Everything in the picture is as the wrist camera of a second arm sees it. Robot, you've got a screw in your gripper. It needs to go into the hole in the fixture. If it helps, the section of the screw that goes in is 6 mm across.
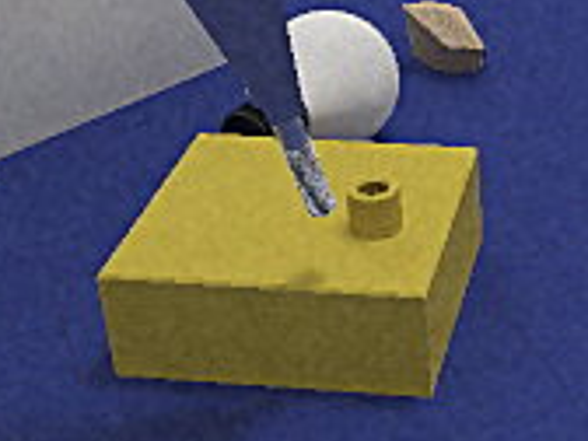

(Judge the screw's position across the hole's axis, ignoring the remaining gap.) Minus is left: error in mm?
-11.0 mm

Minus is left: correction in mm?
11.0 mm

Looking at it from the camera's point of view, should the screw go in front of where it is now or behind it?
behind

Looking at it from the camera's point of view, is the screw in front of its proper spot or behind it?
front

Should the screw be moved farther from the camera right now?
Yes

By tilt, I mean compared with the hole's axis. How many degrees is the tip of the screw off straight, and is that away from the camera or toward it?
13°, away from the camera

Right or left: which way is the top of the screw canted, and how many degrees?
Left, 12 degrees

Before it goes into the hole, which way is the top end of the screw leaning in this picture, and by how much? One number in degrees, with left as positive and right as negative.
12°

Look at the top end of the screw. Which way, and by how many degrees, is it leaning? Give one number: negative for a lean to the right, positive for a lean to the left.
+12°
